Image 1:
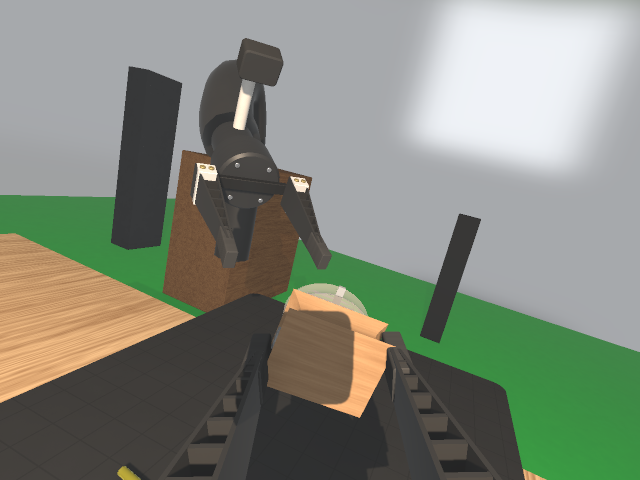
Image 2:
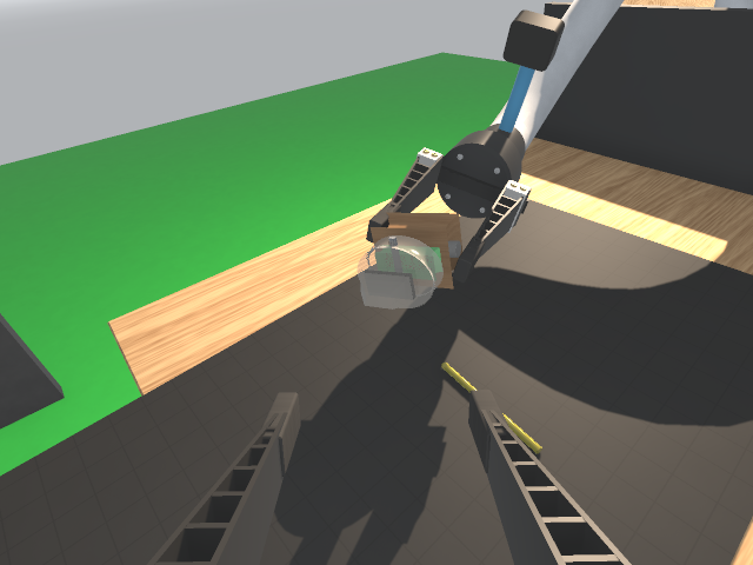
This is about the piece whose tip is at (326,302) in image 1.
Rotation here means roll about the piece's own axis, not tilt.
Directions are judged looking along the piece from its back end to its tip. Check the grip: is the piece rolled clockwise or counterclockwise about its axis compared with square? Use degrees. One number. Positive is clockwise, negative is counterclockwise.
23
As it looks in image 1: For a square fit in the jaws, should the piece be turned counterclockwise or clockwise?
Counterclockwise
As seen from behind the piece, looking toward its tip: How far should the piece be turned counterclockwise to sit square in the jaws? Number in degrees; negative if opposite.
23
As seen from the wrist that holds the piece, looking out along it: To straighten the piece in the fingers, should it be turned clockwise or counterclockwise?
Counterclockwise
